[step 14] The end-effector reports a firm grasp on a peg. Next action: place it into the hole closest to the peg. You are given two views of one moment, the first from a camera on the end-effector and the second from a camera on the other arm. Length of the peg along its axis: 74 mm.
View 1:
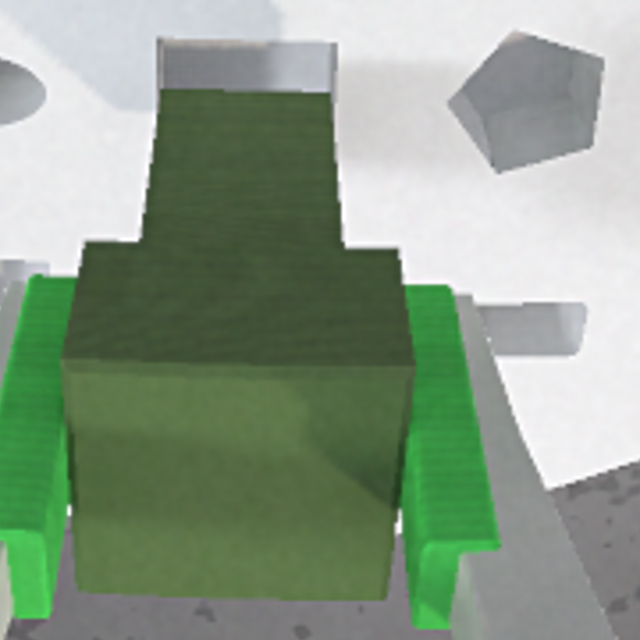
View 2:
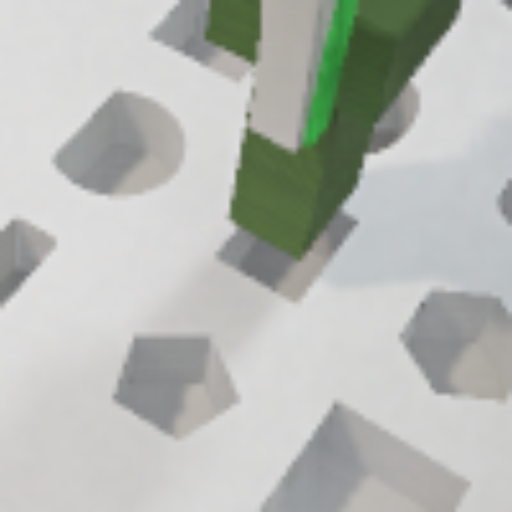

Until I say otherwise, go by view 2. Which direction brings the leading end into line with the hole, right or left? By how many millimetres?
Right, 0.7 mm
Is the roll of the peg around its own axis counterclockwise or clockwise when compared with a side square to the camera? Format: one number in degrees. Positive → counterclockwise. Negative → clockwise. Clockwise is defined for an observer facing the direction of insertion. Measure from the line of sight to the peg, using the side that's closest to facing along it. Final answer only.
-20
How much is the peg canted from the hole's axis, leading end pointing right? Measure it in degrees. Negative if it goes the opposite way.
0
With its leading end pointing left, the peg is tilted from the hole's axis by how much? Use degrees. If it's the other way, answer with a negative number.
0
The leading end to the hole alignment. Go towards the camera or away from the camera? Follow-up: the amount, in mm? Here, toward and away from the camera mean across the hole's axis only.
Towards, 0.3 mm
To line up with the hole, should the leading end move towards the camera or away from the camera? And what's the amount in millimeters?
Towards, 0.3 mm
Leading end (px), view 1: (244, 142)
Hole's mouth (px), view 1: (245, 100)
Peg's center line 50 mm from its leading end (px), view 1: (238, 353)
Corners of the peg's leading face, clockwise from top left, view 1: (160, 88), (330, 92), (324, 194), (161, 190)
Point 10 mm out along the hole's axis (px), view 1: (244, 131)
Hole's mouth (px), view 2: (288, 238)
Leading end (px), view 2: (293, 202)
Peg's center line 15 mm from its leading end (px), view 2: (304, 157)
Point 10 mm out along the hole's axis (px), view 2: (295, 210)
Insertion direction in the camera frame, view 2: [0.02, 0.47, 0.88]
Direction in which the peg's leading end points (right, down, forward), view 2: [0.02, 0.47, 0.88]
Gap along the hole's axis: 12.0 mm
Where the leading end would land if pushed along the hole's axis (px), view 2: (285, 236)
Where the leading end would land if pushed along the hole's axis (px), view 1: (245, 104)
